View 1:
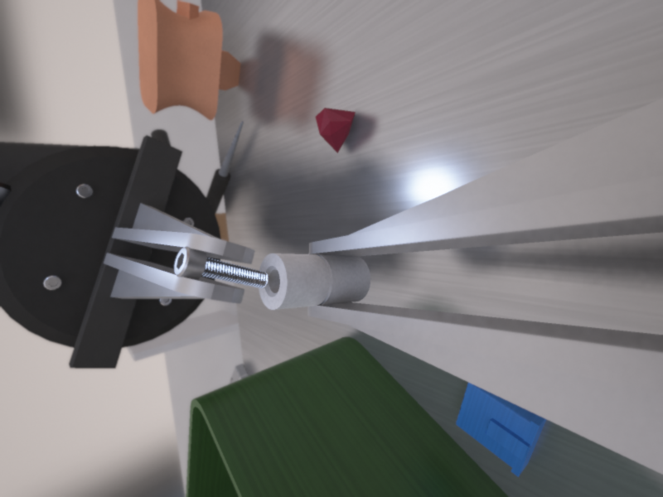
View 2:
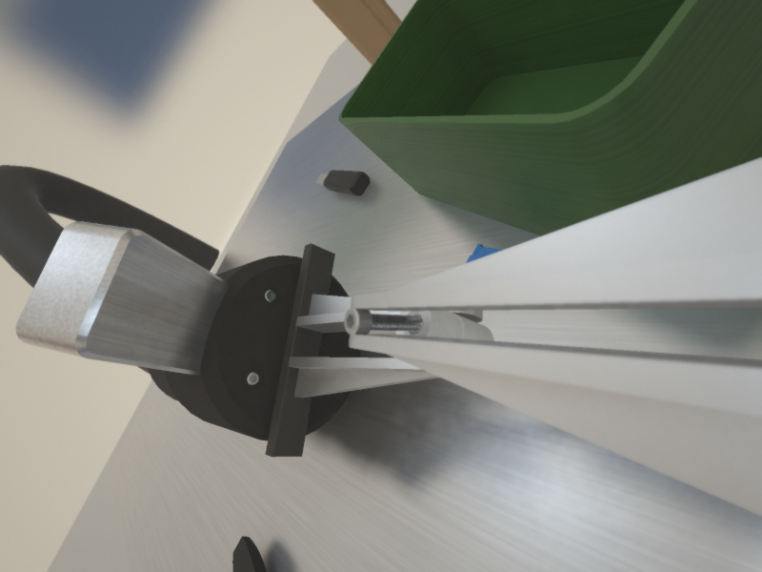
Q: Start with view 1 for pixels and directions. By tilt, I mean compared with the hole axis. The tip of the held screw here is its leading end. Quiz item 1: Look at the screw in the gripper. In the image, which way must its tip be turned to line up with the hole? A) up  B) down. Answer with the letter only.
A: A

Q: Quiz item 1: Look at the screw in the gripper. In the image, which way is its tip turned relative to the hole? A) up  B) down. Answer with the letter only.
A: B

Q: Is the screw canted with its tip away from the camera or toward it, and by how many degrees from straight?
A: Tip away from the camera, 4.5°

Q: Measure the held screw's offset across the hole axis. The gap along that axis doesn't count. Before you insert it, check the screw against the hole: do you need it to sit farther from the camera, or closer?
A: Closer

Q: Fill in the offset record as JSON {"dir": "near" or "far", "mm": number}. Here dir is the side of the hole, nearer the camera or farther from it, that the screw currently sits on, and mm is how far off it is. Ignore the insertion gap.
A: {"dir": "far", "mm": 2.4}

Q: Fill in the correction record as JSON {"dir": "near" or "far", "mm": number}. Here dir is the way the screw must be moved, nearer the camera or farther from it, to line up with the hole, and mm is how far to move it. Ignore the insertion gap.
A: {"dir": "near", "mm": 2.4}
